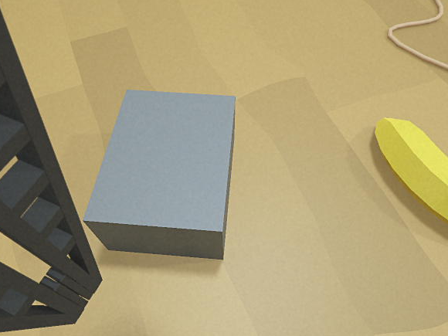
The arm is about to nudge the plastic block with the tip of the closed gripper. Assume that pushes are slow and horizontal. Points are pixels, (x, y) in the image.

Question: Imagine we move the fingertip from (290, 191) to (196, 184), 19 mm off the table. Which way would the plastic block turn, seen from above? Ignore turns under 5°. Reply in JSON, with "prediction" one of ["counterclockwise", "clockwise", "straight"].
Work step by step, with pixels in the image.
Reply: In the image, it goes mostly left.
The center of mass is at (173, 171).
The push's line passes below the center of mass.
Pushing left, below the center of mass, turns it clockwise.
Answer: {"prediction": "clockwise"}
